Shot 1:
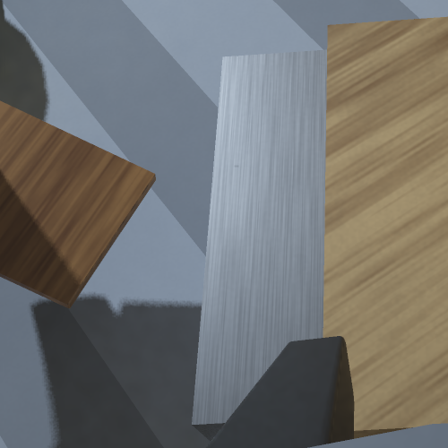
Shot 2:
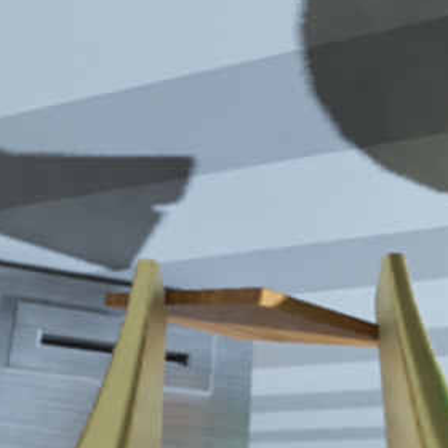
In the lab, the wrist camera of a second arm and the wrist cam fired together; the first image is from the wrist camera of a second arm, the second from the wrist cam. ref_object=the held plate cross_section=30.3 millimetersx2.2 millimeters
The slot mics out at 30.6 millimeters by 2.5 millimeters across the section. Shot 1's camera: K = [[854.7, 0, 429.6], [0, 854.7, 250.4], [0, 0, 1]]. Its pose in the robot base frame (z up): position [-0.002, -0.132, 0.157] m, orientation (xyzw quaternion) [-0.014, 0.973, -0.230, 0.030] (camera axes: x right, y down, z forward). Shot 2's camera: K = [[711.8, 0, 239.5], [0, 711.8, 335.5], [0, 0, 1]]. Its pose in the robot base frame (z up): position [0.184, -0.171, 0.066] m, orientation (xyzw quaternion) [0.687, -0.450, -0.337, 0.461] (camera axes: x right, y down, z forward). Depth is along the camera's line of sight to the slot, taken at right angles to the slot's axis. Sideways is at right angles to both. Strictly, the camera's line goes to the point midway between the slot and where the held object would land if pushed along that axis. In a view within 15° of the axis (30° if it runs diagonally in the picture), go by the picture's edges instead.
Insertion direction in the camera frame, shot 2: [-0.29, 0.32, 0.90]

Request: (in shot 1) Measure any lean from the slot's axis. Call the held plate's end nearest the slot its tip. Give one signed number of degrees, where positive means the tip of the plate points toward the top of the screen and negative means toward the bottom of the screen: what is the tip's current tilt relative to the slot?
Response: -28.9

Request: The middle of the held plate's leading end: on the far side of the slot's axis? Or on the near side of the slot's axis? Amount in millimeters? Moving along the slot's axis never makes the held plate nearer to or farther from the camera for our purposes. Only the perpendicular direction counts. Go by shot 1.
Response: Far side, 3.6 mm

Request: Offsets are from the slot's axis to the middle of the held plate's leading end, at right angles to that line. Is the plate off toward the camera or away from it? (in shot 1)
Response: away
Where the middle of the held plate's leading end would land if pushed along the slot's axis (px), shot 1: [232, 231]

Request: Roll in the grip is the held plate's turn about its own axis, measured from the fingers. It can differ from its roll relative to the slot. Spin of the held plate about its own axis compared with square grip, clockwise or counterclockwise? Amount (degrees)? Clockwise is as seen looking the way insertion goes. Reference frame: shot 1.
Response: Clockwise, 14.1°
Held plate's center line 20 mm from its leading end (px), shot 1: [16, 193]
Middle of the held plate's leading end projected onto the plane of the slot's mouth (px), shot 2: [155, 354]
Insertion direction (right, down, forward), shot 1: [1.00, -0.06, -0.03]
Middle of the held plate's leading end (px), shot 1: [114, 239]
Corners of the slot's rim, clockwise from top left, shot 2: [41, 331], [188, 352], [187, 363], [39, 343]
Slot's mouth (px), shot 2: [116, 348]
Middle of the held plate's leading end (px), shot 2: [177, 318]
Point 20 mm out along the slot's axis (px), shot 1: [121, 278]
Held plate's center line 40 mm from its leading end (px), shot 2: [338, 320]
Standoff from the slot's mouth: 22.2 mm
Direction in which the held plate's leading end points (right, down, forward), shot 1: [0.90, 0.43, 0.03]

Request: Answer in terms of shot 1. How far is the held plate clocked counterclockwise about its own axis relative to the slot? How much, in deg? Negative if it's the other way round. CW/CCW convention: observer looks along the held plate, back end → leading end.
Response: 0.7

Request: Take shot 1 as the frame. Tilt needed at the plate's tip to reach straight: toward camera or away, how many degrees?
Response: Toward, 3.2°

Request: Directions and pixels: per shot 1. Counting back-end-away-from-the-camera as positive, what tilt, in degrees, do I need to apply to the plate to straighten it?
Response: 3.2 degrees
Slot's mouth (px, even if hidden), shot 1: [230, 271]

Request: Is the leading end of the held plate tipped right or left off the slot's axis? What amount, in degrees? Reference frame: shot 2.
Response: Left, 28.2°
